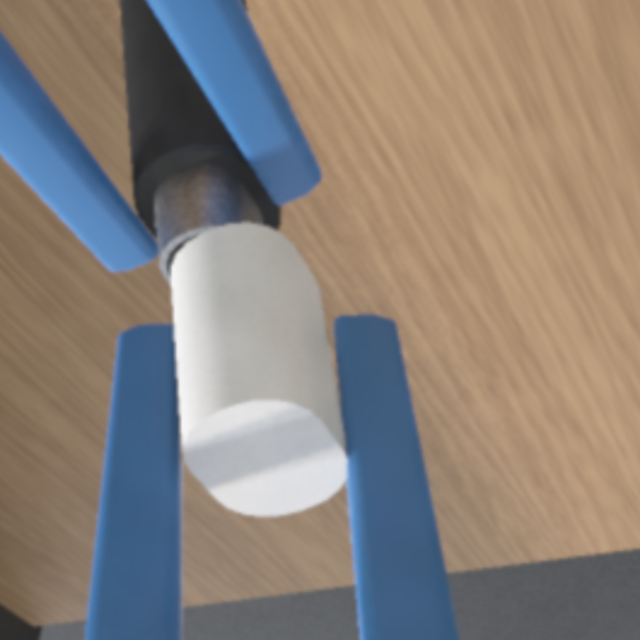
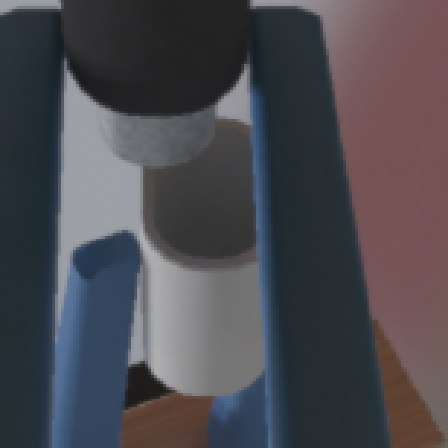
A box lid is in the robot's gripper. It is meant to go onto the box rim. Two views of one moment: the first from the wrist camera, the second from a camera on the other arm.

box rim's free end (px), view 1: (216, 273)
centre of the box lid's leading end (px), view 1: (246, 284)
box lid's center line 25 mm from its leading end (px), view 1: (265, 445)
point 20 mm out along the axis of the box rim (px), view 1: (231, 393)
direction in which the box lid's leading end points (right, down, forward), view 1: [-0.08, -0.78, 0.62]
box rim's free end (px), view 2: (157, 98)
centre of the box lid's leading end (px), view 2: (211, 190)
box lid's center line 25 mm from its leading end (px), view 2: (207, 311)
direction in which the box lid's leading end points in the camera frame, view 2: [0.00, -0.62, -0.79]
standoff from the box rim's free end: 9.2 mm
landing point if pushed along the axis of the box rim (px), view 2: (214, 140)
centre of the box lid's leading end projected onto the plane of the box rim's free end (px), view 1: (238, 231)

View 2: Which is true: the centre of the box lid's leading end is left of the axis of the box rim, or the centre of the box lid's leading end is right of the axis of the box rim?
right

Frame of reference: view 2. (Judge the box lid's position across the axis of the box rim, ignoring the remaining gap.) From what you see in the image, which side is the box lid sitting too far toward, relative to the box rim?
The right

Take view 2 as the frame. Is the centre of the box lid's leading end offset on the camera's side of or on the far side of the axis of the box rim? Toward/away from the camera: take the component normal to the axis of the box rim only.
camera's side

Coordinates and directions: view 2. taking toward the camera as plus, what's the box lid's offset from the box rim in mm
+5.0 mm

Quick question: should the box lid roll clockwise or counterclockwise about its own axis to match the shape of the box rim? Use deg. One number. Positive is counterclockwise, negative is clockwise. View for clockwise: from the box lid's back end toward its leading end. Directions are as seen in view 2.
-1

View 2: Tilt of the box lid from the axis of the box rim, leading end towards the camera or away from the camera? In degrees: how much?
away, 3°

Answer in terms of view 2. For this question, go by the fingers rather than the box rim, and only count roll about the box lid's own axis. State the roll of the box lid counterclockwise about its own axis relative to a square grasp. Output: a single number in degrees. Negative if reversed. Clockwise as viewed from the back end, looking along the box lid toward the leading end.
24

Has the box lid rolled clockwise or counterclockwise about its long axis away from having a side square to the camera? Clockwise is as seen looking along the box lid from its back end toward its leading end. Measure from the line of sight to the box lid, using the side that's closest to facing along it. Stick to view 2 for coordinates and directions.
clockwise
